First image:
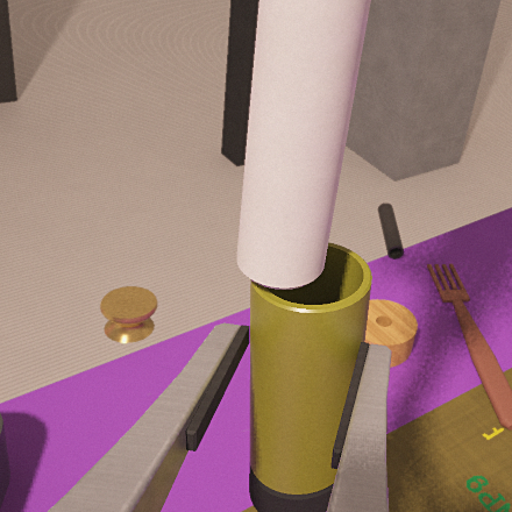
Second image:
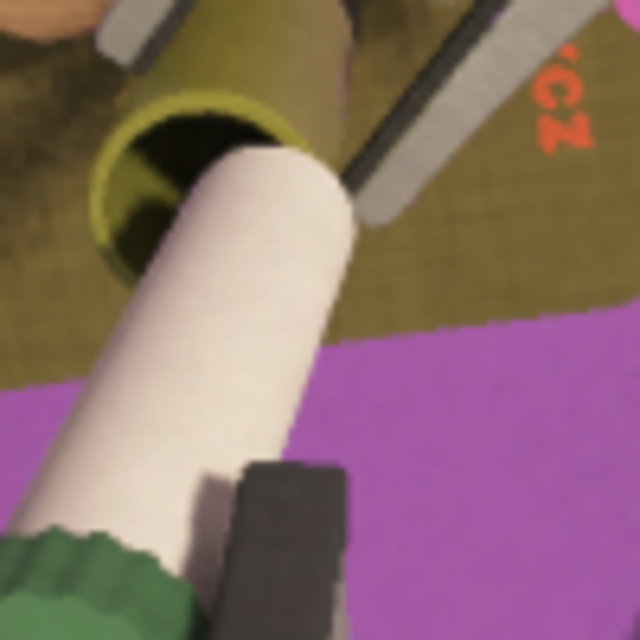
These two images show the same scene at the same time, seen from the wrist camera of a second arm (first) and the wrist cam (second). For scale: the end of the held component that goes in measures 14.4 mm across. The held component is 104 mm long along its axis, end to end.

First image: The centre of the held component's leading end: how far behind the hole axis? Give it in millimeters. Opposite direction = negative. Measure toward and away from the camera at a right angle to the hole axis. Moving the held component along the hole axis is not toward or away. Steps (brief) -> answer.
The first image: tip at (280, 263), hole at (312, 272)
The second image: tip at (270, 224), hole at (206, 208)
Let g be the gap along the axis, d the offset away from the first image's camera, and s the offset to the right in the first image
s ≈ -5.4 mm
In the first image it looks 1.3 mm out along the axis: 0.8 g + 0.6 d + 0.02 s = 1.3
In the second image it looks 0.0 mm out along the axis: 0.35 g + 0.93 d - 0.12 s = 0.0
Solving: g = 3.2 mm, d = -1.9 mm
Answer: -1.9
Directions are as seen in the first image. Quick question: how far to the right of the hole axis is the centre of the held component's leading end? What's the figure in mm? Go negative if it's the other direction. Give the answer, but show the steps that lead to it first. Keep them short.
Tip at (280, 263), hole at (312, 272)
Gap along the axis ≈ 3.2 mm
Pushed straight in, it lands at (280, 278)
Its miss has a component of 32.2 px to the left
Scale that way ≈ 5.92 px/mm
Offset = 32.2 / 5.92 = 5.4 mm
Answer: -5.4
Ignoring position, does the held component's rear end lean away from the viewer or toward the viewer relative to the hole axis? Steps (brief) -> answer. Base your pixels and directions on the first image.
Tip at (280, 263)
30 mm back along its center line: (301, 109)
If it were straight, that would be at (286, 102)
The difference has a component of 4.9 px toward the viewer
At about 2.81 px/mm, that's 4.9 / 2.81 = 1.7 mm
Its rear end leans asin(1.7 / 30) = 3° that way, so its tip points away from the viewer
Answer: Toward
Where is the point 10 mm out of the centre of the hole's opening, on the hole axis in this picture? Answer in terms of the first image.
(315, 225)
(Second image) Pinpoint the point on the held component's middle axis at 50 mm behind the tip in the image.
(185, 414)
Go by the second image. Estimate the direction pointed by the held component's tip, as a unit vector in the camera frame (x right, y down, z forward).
[0.03, -0.49, 0.87]
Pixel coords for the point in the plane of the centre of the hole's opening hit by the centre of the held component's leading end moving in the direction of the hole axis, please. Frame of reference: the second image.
(273, 211)
